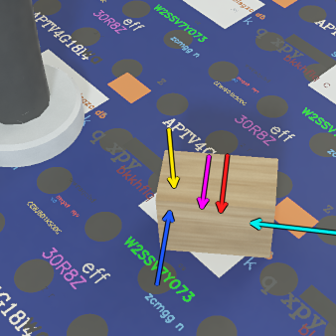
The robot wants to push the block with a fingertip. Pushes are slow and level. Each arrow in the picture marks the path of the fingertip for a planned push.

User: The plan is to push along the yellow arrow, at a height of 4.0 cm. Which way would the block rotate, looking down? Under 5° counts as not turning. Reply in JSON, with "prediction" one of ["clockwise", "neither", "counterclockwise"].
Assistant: {"prediction": "counterclockwise"}
